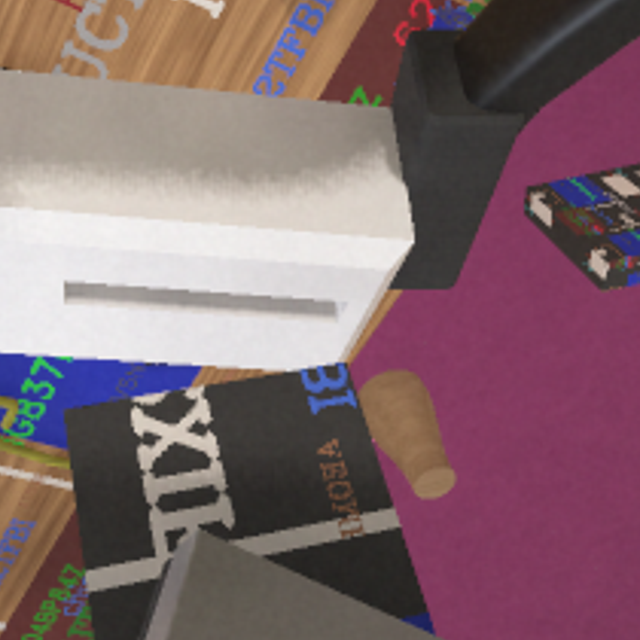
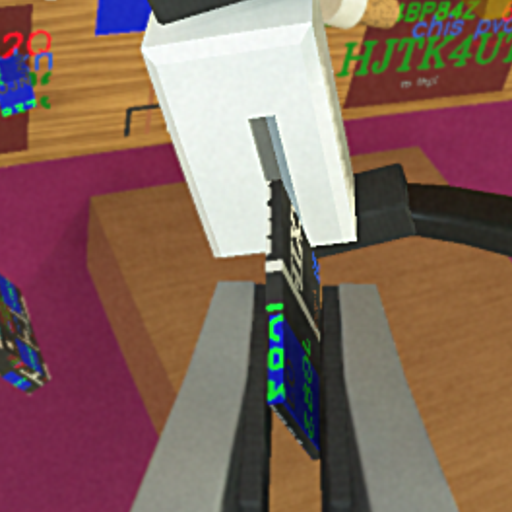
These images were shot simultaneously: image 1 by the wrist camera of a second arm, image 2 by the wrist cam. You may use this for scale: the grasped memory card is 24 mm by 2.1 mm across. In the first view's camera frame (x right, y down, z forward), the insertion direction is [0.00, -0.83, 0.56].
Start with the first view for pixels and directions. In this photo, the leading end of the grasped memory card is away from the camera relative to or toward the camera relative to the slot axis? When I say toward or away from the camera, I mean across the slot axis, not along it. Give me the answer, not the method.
toward
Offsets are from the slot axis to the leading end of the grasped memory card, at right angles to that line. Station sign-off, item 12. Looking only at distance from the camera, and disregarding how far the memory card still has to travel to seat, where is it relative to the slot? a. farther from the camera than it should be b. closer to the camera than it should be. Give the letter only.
b
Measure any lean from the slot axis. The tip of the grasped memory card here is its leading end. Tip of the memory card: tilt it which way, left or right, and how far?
13° to the right
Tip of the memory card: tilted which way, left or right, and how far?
13° to the left
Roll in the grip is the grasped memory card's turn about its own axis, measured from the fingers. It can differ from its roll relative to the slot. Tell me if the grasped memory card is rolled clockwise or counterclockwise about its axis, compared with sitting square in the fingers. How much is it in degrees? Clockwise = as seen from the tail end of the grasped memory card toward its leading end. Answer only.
counterclockwise, 14°
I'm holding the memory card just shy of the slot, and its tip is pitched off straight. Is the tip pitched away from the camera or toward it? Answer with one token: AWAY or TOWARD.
TOWARD
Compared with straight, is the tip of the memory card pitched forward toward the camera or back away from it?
The tip is pitched forward toward the camera.
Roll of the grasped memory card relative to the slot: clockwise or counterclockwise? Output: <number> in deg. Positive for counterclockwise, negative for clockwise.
3
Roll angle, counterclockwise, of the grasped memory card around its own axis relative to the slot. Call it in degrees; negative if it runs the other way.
3
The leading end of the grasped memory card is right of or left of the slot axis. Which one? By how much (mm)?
0 mm
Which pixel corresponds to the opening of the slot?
(206, 303)
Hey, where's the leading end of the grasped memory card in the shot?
(207, 388)
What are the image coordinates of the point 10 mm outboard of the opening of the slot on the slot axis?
(205, 403)
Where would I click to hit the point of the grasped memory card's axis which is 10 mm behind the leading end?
(235, 507)
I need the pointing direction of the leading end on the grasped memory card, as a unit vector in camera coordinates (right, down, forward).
[-0.22, -0.83, 0.52]
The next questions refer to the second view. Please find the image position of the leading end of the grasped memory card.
(294, 224)
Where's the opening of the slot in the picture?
(278, 182)
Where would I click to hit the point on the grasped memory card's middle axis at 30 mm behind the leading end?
(298, 419)
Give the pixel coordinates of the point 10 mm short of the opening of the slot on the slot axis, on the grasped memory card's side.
(276, 228)
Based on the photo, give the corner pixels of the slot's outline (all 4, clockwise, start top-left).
(247, 118), (274, 115), (306, 238), (282, 241)
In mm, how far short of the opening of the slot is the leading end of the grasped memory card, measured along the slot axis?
10 mm
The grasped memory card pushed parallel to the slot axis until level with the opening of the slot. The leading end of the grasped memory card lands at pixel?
(295, 179)
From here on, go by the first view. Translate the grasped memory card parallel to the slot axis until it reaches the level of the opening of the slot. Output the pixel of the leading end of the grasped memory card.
(208, 287)
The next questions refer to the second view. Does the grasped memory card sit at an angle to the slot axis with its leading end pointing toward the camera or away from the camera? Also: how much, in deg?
toward, 13°
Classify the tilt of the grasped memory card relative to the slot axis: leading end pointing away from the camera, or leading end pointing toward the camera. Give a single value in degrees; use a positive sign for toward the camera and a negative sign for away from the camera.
13
